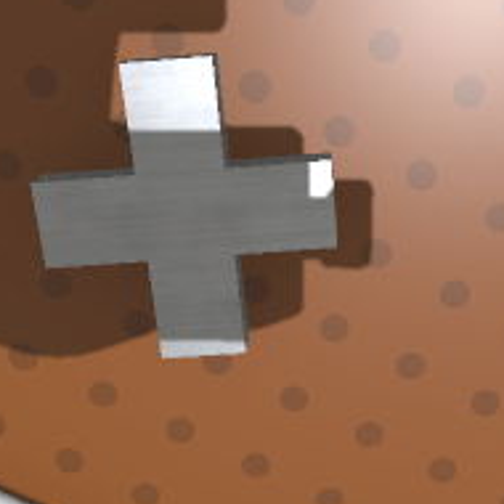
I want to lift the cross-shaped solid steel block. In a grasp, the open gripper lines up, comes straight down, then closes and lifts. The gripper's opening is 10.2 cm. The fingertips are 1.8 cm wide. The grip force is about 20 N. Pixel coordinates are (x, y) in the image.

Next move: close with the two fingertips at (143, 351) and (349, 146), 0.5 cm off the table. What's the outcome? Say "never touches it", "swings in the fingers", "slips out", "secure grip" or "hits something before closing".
secure grip
